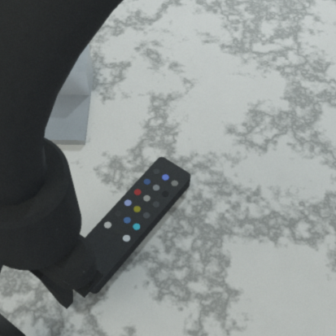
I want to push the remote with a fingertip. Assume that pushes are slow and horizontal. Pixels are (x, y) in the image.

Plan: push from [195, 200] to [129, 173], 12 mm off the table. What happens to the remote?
It slides, and turns counterclockwise by about 35° (seen from above).
